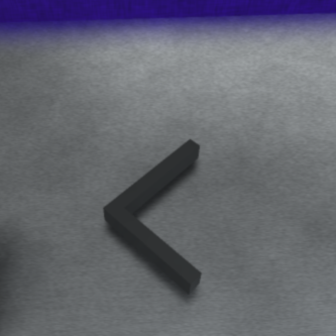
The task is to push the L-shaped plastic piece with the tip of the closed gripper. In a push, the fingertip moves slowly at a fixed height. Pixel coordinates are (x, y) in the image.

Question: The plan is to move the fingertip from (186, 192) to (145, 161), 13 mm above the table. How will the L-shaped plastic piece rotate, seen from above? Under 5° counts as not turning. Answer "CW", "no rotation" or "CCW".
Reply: CCW
